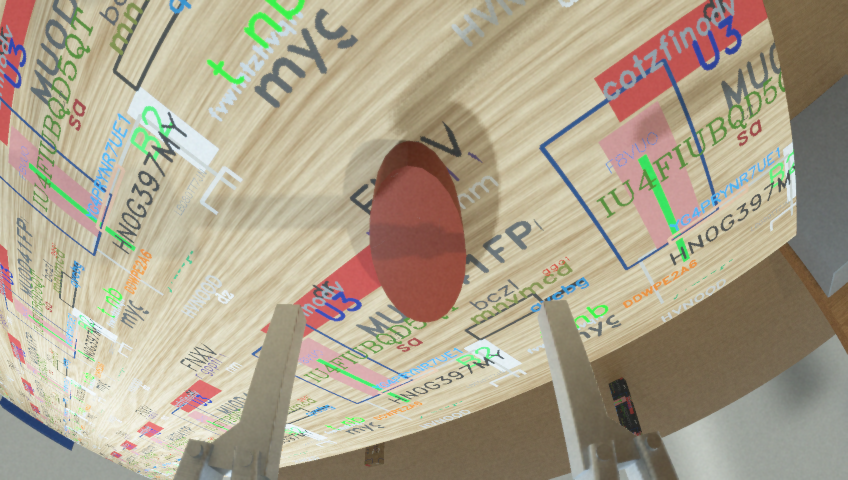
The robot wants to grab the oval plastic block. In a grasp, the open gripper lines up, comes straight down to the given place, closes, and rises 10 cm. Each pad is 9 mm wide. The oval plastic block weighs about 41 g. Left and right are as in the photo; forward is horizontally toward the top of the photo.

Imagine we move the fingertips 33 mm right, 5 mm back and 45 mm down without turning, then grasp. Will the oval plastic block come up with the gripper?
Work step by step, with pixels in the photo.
Open fingertips: [406, 235] and [585, 233]
Their height above the table: 7 mm
Way in: a finger hits the oval plastic block at [385, 261].
Answer: No

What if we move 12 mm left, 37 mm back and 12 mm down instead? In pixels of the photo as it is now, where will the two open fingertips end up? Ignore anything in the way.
[301, 344] and [485, 344]

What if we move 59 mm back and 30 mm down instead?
[342, 340] and [500, 337]
